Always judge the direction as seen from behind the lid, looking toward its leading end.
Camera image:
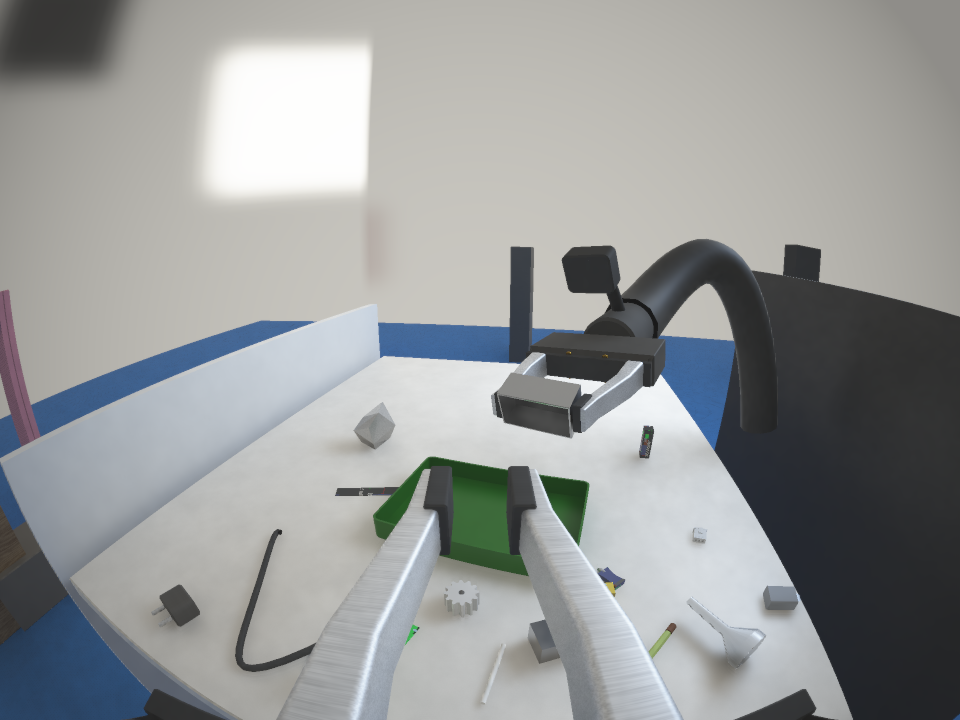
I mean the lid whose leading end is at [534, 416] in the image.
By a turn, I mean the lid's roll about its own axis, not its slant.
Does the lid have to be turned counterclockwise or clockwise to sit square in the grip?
clockwise
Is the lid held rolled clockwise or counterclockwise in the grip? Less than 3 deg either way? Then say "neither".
counterclockwise
